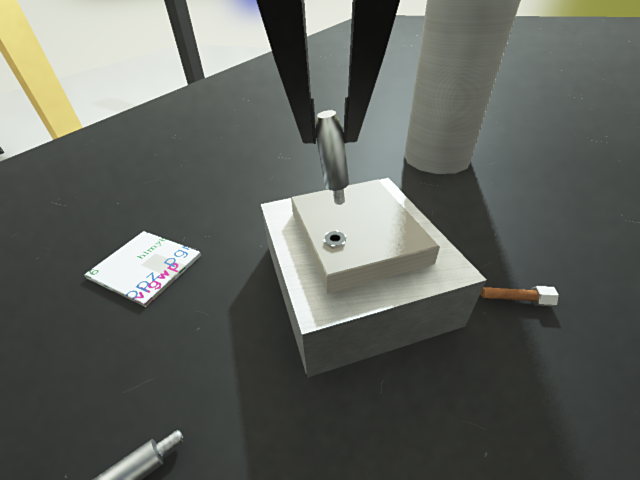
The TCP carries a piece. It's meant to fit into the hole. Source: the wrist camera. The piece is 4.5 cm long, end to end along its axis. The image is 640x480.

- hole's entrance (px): (335, 238)
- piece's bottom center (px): (339, 202)
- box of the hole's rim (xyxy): [329, 234, 340, 241]
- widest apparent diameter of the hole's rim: 11 px
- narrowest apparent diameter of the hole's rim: 7 px
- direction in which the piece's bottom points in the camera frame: [0.17, 0.76, 0.63]
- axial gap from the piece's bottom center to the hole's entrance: 22.0 mm
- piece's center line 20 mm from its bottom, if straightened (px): (340, 166)
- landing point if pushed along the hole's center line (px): (339, 236)
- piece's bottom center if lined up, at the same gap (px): (335, 204)
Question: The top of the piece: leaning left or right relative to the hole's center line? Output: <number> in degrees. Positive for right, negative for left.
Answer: -8
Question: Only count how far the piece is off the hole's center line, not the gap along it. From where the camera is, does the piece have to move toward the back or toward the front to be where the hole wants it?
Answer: front
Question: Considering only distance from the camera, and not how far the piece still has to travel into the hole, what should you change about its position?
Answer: Move it closer to the camera
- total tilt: 8°
